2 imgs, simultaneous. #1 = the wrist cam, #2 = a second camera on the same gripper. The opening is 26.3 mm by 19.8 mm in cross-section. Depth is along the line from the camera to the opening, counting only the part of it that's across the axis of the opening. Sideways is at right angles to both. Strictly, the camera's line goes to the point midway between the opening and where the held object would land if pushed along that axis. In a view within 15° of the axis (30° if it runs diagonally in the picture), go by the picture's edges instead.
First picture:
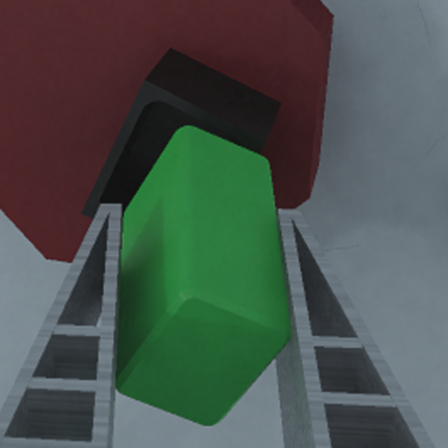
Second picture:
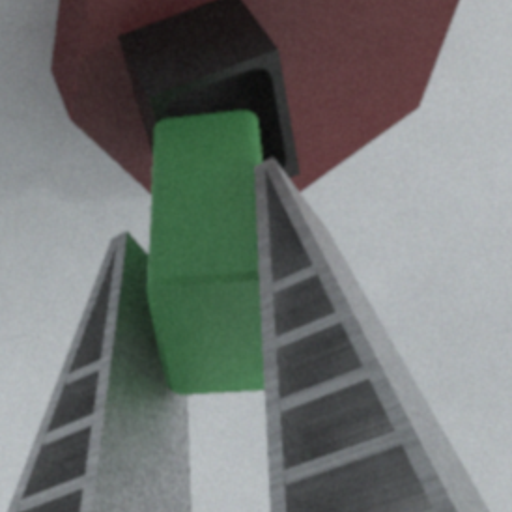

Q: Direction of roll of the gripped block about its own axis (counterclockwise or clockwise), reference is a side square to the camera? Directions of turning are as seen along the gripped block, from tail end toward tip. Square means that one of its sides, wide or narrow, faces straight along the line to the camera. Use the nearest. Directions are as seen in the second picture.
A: Counterclockwise
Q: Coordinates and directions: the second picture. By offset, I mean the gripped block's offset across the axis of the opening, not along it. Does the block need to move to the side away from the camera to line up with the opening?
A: No
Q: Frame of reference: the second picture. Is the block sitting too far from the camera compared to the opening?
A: Yes
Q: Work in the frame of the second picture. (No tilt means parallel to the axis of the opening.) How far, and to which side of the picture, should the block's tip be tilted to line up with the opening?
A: 15° to the left
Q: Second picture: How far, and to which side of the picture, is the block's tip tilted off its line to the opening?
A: 15° to the right
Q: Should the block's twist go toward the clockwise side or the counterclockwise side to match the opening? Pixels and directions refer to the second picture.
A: counterclockwise
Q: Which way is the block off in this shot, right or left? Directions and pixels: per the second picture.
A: It's off to the left.
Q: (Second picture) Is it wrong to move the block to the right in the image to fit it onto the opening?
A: No
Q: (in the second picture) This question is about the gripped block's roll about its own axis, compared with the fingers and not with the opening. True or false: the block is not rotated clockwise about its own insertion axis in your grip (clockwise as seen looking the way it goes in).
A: False
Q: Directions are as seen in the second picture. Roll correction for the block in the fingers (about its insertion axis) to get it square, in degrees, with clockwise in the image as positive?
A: -26°
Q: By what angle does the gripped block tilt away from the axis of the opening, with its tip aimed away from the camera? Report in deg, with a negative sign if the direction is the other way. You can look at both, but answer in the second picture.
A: 10
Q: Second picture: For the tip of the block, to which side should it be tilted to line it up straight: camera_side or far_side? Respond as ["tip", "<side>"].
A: ["tip", "camera_side"]
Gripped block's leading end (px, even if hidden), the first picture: (194, 188)
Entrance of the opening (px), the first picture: (169, 179)
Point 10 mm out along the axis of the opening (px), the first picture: (156, 201)
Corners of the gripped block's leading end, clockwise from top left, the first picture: (184, 124), (267, 160), (203, 248), (125, 216)
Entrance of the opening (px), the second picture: (228, 137)
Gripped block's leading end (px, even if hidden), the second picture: (211, 167)
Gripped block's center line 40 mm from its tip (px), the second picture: (217, 328)
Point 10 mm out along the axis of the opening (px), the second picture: (248, 171)
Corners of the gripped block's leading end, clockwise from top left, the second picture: (158, 121), (250, 111), (262, 212), (176, 220)
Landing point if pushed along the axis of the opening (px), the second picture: (205, 156)
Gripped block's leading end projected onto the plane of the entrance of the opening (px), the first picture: (198, 181)
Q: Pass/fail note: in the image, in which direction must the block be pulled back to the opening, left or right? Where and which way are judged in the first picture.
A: Left
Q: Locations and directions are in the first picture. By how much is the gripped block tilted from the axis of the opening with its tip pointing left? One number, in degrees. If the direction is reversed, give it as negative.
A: 17
